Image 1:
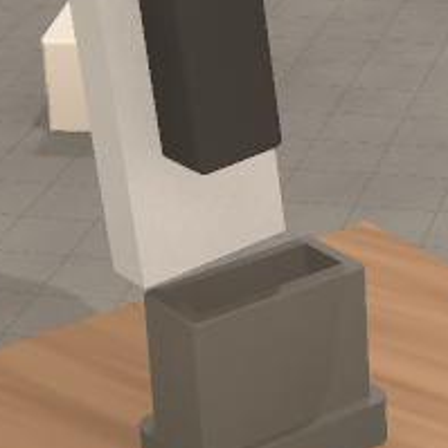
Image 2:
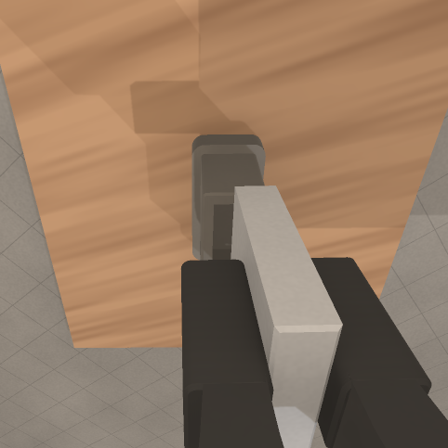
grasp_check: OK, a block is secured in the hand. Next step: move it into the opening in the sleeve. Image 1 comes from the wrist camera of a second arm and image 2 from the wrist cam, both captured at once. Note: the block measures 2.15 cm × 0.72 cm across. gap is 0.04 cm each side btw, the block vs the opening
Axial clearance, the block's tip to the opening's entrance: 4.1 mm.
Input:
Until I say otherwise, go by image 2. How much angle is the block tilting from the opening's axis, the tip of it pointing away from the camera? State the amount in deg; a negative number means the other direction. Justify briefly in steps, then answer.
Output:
Tip at (250, 239)
30 mm back along its center line: (280, 346)
If it were straight, that would be at (272, 356)
The difference has a component of 8.6 px closer to the camera
At about 4.98 px/mm, that's 8.6 / 4.98 = 1.7 mm
Its back end leans asin(1.7 / 30) = 3° that way, so its tip points farther from the camera
Answer: 3

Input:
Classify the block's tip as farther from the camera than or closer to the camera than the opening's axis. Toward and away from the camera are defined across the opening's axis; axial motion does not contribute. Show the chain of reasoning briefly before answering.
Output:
Image 2: tip at (250, 239), opening at (231, 252)
Image 1: tip at (200, 254), opening at (254, 277)
Let g be the gap along the axis, d the offset away from image 2's camera, and s the offset to the right in image 2
s ≈ 4.1 mm
In image 2 it looks -2.1 mm out along the axis: 0.56 g + 0.82 d - 0.03 s = -2.1
In image 1 it looks 3.3 mm out along the axis: 0.9 g + 0.31 d + 0.31 s = 3.3
Solving: g = 4.0 mm, d = -5.2 mm
Answer: closer

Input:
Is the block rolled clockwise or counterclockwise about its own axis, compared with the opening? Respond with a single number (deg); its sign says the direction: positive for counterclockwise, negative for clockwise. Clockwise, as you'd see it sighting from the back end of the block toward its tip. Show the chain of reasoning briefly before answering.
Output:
Across its tip, its midline runs from (234, 239) to (266, 238)
Matched to the opening, that would run from (234, 239) to (266, 238)
So it's rolled about 0°
Answer: 0

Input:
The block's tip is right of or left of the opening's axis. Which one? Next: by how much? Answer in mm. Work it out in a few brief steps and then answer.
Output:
Tip at (250, 239), opening at (231, 252)
Gap along the axis ≈ 4.1 mm
Pushed straight in, it lands at (248, 228)
Its miss has a component of 20.4 px right
Scale that way ≈ 5.0 px/mm
Offset = 20.4 / 5.0 = 4.1 mm
Answer: right, 4.1 mm
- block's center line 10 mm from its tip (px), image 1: (190, 182)
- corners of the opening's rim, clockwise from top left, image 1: (164, 292), (305, 243), (343, 263), (199, 314)
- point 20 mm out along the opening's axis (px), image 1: (245, 132)
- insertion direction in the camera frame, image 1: [0.09, 0.94, 0.33]
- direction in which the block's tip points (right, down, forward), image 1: [0.16, 0.93, 0.33]
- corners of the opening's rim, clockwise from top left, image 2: (213, 204), (255, 204), (246, 294), (211, 294)
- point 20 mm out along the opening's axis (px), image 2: (239, 318)
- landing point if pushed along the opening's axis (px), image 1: (203, 282)

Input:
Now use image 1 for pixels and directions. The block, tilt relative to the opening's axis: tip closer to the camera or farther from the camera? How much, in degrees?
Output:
farther, 1°
